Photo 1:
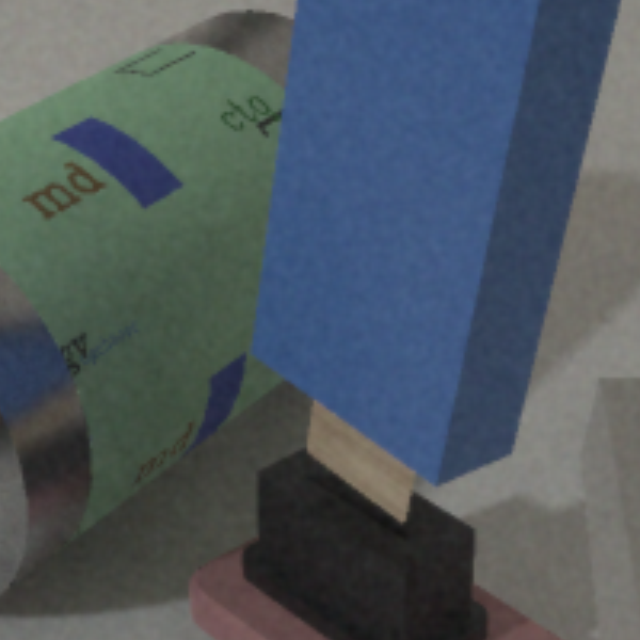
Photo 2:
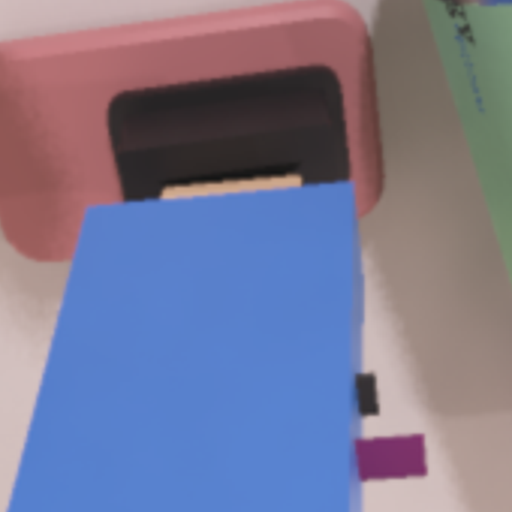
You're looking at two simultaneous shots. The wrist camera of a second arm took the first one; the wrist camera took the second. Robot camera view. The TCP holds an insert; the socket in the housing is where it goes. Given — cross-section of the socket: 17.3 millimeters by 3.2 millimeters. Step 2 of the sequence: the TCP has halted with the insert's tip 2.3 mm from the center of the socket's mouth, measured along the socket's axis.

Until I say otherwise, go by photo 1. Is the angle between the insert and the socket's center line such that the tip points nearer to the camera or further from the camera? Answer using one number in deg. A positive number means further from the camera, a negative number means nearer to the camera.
0

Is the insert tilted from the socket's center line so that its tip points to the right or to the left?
left

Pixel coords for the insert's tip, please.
(363, 483)

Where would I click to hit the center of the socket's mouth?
(363, 501)

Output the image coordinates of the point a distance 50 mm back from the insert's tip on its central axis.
(440, 59)

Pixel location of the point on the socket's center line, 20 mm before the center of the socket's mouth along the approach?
(365, 347)

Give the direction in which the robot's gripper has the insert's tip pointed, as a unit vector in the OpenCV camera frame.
[-0.12, 0.81, 0.57]

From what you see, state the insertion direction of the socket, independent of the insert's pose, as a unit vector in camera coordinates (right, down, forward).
[0.02, 0.82, 0.57]

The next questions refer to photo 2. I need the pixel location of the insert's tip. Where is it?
(234, 192)

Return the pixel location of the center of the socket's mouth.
(232, 184)

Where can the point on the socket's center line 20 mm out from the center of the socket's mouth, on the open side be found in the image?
(234, 257)

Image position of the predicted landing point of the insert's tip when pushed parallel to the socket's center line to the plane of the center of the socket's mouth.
(233, 184)

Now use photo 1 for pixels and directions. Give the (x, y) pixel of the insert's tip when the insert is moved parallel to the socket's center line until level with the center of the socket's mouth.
(362, 500)
